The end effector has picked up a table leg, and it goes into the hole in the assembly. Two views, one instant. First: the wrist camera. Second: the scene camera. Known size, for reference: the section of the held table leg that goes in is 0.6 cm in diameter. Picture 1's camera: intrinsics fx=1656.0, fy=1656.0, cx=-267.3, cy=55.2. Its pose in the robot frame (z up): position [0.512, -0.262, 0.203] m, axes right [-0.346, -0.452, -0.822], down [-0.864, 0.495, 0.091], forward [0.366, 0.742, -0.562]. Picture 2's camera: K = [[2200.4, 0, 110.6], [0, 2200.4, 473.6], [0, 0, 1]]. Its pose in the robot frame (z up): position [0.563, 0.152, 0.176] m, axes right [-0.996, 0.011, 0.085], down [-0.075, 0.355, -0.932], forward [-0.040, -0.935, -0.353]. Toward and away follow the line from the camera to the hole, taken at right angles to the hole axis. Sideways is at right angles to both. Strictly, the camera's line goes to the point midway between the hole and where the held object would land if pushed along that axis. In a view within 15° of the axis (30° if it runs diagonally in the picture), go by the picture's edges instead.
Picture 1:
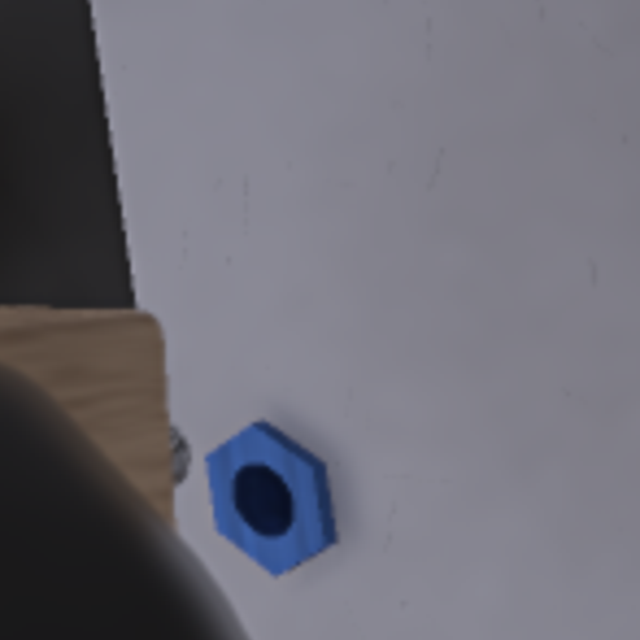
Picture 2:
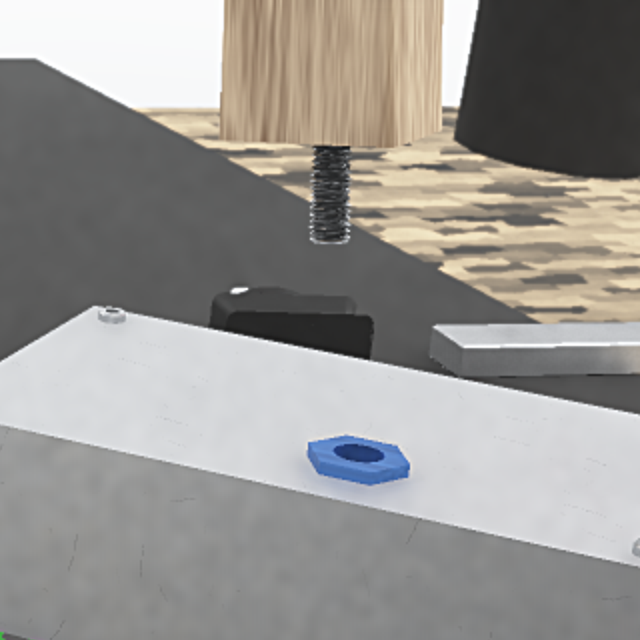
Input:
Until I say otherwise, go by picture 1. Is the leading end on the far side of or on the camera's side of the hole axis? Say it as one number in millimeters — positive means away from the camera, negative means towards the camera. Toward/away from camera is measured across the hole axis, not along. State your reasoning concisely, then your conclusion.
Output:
Picture 1: leading end at (163, 453), hole at (262, 500)
Picture 2: leading end at (329, 241), hole at (359, 453)
Let g be the gap along the axis, d the offset away from picture 1's camera, and s the offset downward in picture 1
s ≈ -6.7 mm
In picture 1 it looks 5.9 mm out along the axis: 0.67 g + 0.74 d + 0.02 s = 5.9
In picture 2 it looks 30.0 mm out along the axis: 0.94 g - 0.33 d + 0.03 s = 30.0
Solving: g = 26.6 mm, d = -15.9 mm
Final answer: -15.9
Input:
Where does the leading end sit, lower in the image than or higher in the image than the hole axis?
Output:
higher
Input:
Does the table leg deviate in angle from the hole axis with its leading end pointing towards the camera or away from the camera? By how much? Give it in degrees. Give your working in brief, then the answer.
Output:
Leading end at (163, 453)
10 mm back along its center line: (84, 467)
If it were straight, that would be at (79, 481)
The difference has a component of 8.3 px towards the camera
At about 8.45 px/mm, that's 8.3 / 8.45 = 1.0 mm
Its rear end leans asin(1.0 / 10) = 6° that way, so its leading end points away from the camera
Final answer: 6° away
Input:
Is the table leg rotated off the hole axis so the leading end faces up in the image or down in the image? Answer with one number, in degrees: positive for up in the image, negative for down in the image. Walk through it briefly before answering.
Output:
Leading end at (163, 453)
10 mm back along its center line: (84, 467)
If it were straight, that would be at (79, 481)
The difference has a component of 11.7 px up in the image
At about 13.0 px/mm, that's 11.7 / 13.0 = 0.9 mm
Its rear end leans asin(0.9 / 10) = 5° that way, so its leading end points down in the image
Final answer: -5
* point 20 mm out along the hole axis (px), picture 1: (123, 552)
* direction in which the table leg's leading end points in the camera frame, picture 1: [0.80, 0.03, 0.60]
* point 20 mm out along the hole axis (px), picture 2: (376, 319)
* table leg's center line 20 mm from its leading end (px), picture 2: (333, 102)
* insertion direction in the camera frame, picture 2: [-0.08, 0.93, 0.35]
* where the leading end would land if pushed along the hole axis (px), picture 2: (308, 412)
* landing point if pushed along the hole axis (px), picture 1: (355, 389)
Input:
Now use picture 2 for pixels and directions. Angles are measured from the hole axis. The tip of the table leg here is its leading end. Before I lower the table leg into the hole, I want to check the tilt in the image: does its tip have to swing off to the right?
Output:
No
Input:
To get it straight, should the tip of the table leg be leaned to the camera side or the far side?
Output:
Lean it 5° to the far side.
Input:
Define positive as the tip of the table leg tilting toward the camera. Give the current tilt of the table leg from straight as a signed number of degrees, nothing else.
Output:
5
